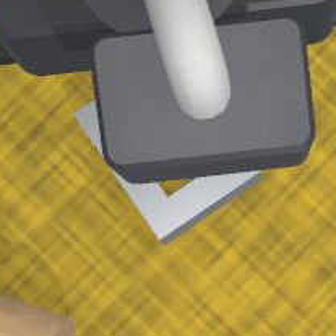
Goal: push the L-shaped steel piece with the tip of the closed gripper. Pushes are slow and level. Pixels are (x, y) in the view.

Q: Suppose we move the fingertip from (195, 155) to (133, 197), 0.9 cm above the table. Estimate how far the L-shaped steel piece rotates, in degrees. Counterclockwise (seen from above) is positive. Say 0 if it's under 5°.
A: 0
